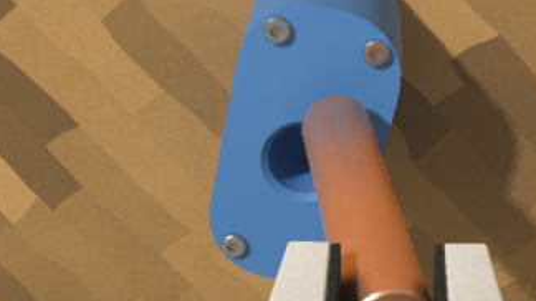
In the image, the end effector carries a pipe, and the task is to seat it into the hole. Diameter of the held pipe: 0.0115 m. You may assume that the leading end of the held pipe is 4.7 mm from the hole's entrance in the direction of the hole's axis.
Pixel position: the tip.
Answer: [336, 127]

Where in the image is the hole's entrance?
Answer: [304, 162]

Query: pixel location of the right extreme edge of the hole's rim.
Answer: [342, 167]

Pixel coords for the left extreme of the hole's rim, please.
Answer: [266, 157]

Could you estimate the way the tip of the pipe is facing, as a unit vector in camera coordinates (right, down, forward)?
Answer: [-0.15, -0.52, 0.84]

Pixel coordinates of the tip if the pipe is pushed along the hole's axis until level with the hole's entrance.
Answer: [337, 116]

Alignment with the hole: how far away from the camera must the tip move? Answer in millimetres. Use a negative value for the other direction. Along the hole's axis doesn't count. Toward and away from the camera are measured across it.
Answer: 9

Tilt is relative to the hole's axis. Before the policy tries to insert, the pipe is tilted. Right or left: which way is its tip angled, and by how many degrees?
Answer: Left, 9 degrees

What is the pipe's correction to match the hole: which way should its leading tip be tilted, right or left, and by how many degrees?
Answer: Right, 9 degrees

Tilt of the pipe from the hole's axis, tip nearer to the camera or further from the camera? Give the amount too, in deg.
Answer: 1° further
